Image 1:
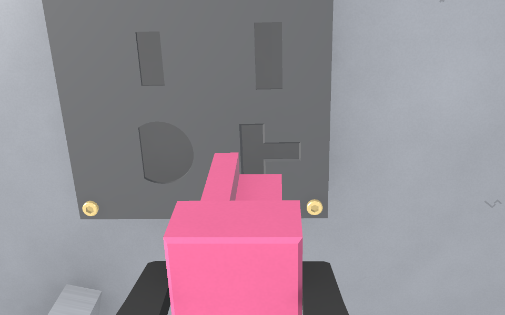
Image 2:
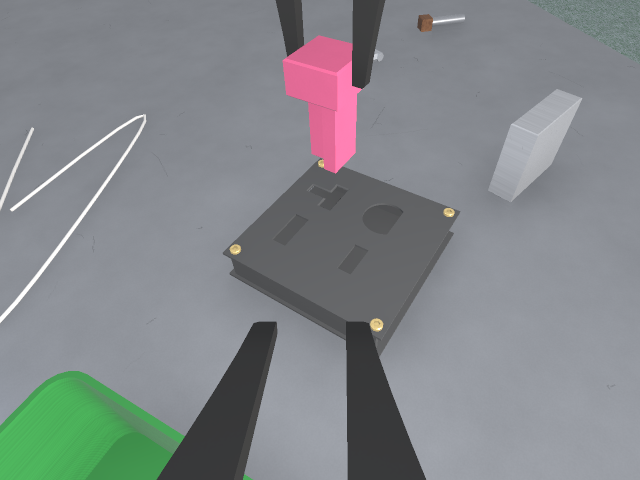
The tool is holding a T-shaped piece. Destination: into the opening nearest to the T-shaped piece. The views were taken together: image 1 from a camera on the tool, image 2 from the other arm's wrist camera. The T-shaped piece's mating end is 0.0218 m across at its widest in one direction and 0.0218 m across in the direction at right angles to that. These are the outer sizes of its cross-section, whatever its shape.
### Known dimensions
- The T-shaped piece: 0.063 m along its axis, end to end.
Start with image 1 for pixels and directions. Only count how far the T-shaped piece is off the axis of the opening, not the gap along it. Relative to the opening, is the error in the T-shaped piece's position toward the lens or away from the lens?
Toward the lens

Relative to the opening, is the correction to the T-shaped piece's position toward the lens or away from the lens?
Away from the lens

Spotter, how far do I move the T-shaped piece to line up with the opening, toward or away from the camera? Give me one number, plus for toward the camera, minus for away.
-2.0 mm

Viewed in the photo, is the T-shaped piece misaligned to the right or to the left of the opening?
Left

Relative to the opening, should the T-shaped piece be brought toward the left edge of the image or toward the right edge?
It should be brought toward the right edge.

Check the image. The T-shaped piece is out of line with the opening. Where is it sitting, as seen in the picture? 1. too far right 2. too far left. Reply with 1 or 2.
2
